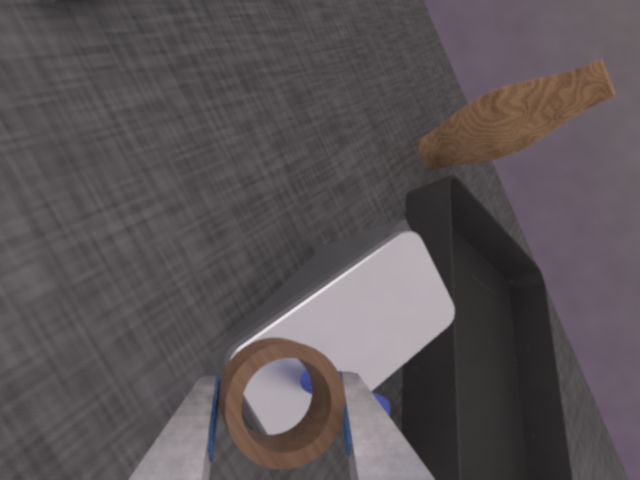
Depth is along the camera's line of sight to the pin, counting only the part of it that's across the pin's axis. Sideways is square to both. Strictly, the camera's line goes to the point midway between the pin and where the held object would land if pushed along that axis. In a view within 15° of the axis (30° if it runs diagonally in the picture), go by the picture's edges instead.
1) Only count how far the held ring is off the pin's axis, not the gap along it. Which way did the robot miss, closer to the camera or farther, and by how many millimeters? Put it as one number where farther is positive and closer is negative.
-37.0 mm

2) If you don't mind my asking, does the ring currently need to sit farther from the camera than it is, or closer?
farther

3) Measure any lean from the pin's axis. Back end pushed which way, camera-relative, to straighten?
Away from the camera.
